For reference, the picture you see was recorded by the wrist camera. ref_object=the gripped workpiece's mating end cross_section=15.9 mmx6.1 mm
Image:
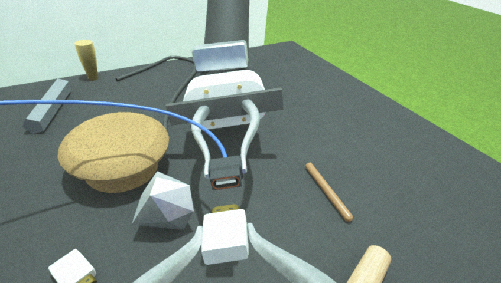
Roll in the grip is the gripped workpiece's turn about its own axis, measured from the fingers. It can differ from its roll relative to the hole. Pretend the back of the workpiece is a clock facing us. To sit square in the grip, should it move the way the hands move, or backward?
It should move the way the hands move, 7.6°.
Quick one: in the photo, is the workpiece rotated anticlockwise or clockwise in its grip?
It's rotated anticlockwise in its grip.
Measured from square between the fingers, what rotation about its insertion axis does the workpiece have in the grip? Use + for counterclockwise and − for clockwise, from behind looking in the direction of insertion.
7.6°
